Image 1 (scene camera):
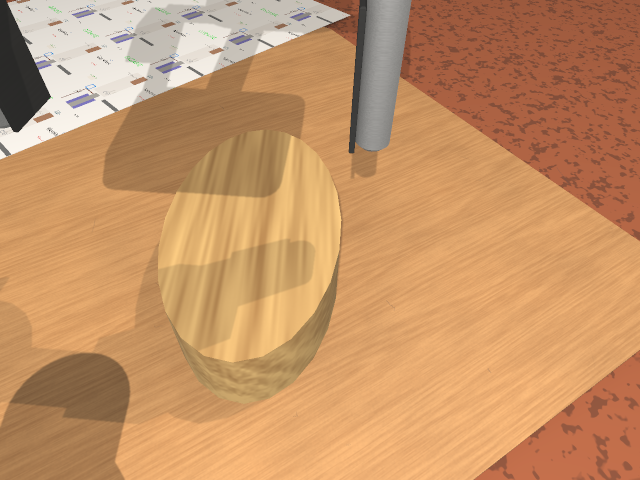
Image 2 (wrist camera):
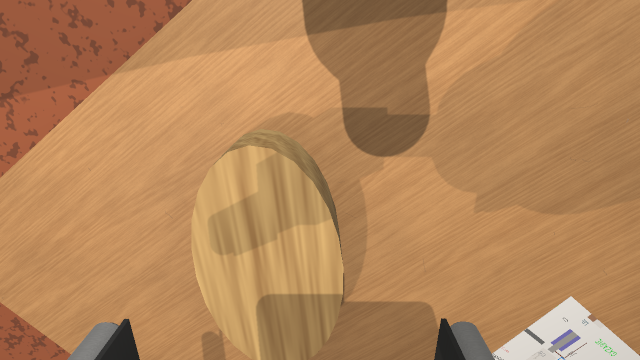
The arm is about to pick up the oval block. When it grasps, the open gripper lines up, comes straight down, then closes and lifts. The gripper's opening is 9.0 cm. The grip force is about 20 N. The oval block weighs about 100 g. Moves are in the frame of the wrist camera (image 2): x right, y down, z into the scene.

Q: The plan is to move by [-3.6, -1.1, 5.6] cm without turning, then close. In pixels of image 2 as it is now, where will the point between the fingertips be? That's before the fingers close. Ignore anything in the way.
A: [222, 260]

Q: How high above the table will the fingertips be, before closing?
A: 1.8 cm

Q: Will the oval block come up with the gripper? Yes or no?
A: No

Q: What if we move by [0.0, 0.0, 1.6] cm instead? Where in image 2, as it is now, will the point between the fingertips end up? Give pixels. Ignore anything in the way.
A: [291, 319]

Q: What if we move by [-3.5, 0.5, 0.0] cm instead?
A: [169, 358]
